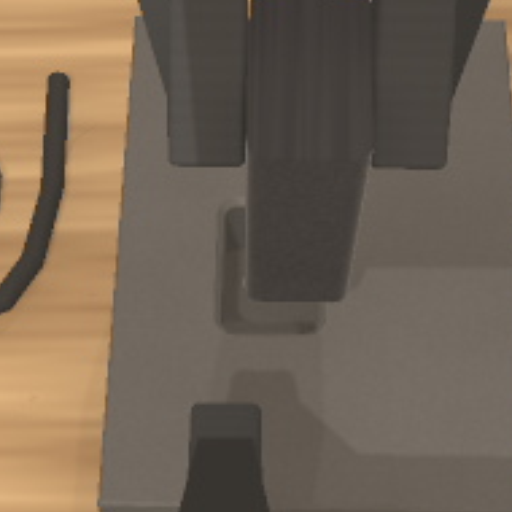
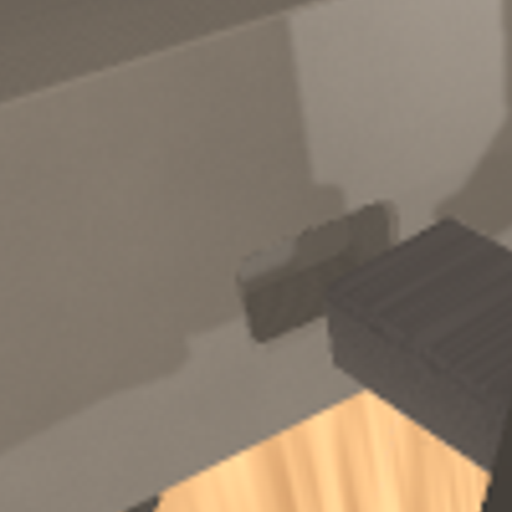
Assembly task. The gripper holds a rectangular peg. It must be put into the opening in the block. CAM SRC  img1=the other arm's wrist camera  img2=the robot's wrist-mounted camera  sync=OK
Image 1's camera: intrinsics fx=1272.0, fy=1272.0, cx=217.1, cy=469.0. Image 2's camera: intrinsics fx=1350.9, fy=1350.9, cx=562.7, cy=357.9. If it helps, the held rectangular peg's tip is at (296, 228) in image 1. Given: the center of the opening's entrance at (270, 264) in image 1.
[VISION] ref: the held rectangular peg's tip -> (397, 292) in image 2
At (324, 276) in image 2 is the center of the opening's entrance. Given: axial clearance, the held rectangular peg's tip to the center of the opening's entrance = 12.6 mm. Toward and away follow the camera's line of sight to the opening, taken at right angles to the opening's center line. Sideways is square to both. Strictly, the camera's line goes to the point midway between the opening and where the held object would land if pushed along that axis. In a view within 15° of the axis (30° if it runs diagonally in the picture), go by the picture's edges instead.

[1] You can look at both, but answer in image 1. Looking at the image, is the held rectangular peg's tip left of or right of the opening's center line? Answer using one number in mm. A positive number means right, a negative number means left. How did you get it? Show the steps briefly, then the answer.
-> Leading end at (296, 228), opening at (270, 264)
Gap along the axis ≈ 12.6 mm
Pushed straight in, it lands at (293, 282)
Its miss has a component of 23.5 px right
Scale that way ≈ 7.03 px/mm
Offset = 23.5 / 7.03 = 3.3 mm
Final answer: 3.3
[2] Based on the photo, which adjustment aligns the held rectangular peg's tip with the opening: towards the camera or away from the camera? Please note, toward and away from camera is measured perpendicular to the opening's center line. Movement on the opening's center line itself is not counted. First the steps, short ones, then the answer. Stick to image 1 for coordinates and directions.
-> Image 1: leading end at (296, 228), opening at (270, 264)
Image 2: leading end at (397, 292), opening at (324, 276)
Let g be the gap along the axis, d the offset away from image 1's camera, and s the offset to the right in image 1
s ≈ 3.3 mm
In image 1 it looks 4.8 mm out along the axis: 0.57 g + 0.82 d - 0.01 s = 4.8
In image 2 it looks 8.0 mm out along the axis: 0.7 g - 0.41 d - 0.59 s = 8.0
Solving: g = 12.6 mm, d = -2.8 mm
Final answer: away
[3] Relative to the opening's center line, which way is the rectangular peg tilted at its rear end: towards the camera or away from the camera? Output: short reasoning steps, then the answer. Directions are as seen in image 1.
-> Leading end at (296, 228)
30 mm back along its center line: (308, 92)
If it were straight, that would be at (307, 66)
The difference has a component of 25.1 px towards the camera
At about 6.92 px/mm, that's 25.1 / 6.92 = 3.6 mm
Its rear end leans asin(3.6 / 30) = 7° that way, so its leading end points away from the camera
Final answer: towards
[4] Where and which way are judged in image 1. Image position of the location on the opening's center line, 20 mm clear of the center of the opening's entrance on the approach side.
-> (273, 174)
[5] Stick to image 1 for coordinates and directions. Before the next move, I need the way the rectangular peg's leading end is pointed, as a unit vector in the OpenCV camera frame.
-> [0.02, 0.32, 0.95]
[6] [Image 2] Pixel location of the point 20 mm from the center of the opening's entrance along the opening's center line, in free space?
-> (413, 352)
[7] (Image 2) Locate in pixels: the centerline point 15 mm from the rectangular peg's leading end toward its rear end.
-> (482, 345)
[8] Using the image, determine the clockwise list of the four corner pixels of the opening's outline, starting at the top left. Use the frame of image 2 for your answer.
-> (241, 264), (390, 201), (398, 286), (257, 352)
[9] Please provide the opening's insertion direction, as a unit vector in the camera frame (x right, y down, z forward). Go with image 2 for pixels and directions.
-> [-0.64, -0.49, 0.59]
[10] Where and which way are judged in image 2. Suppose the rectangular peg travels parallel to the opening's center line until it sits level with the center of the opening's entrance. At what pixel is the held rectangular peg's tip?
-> (341, 246)
